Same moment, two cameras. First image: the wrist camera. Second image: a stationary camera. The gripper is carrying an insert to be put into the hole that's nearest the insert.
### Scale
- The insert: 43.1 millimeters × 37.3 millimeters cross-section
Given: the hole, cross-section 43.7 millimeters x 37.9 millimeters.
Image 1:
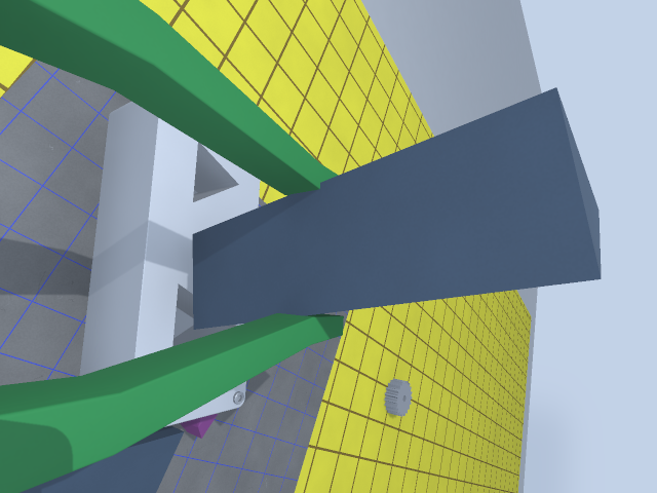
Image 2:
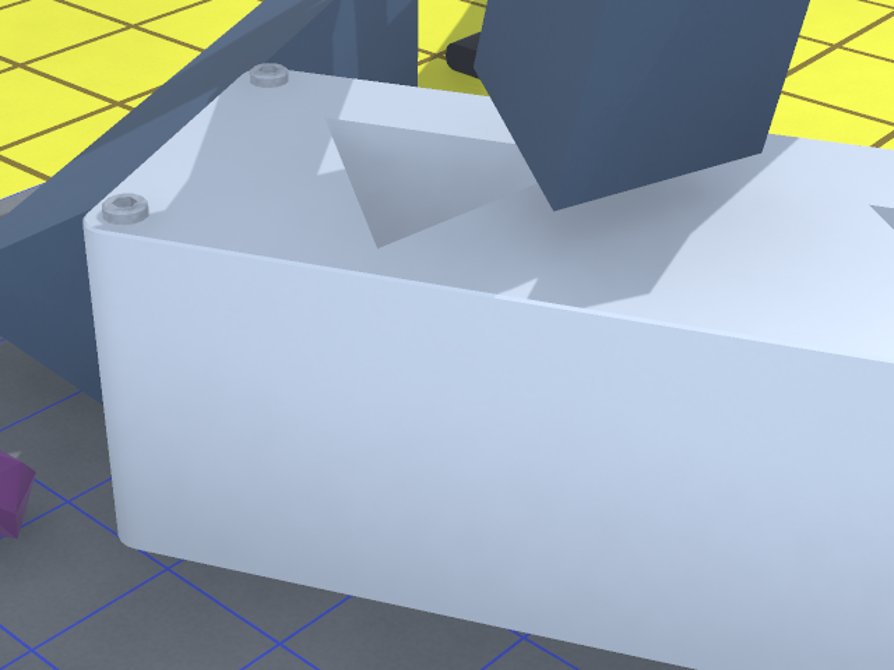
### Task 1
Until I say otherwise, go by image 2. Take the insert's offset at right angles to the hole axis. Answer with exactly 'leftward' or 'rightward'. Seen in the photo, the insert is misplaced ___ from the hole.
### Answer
rightward

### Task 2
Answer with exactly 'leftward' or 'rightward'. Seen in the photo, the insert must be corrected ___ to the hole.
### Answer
leftward

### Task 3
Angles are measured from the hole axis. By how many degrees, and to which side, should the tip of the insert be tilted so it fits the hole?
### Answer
10° to the right

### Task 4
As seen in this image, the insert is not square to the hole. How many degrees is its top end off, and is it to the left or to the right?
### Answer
10 degrees, to the right

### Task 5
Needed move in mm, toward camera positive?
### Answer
-7.5 mm
